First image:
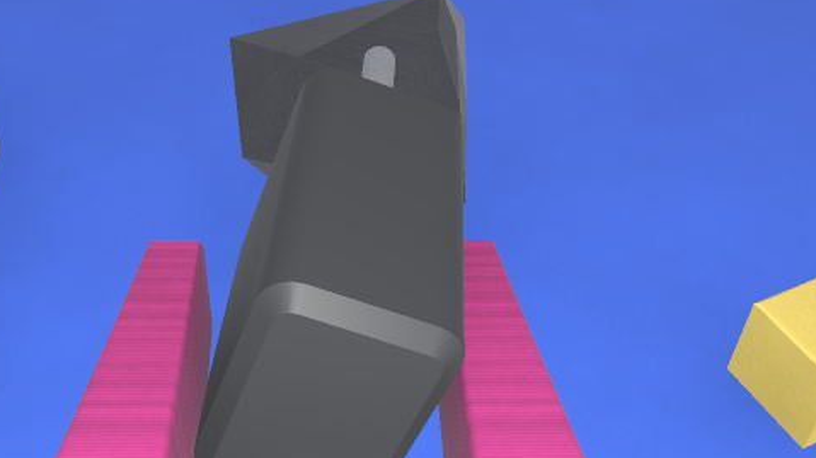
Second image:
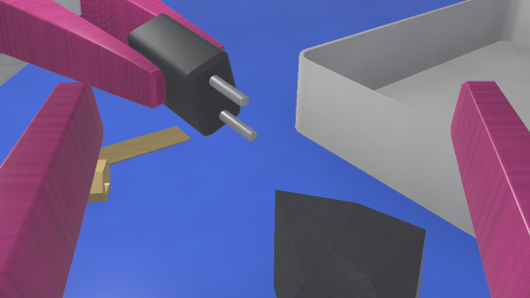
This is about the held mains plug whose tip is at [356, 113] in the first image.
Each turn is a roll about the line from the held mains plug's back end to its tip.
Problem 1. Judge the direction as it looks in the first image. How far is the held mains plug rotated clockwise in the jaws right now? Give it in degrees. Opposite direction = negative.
19
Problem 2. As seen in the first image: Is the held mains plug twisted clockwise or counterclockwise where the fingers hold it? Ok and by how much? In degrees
Clockwise, 19°
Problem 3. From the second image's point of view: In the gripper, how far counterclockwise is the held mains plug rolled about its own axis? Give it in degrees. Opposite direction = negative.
19
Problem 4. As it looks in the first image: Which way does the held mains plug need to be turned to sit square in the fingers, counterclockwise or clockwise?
Counterclockwise
